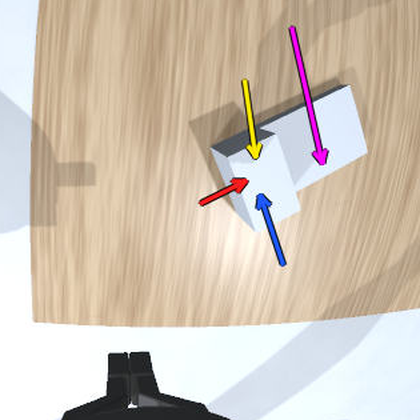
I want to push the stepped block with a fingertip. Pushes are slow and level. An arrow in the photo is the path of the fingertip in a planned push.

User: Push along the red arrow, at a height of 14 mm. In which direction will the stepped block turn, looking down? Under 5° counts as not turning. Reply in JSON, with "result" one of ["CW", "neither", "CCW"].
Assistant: {"result": "neither"}
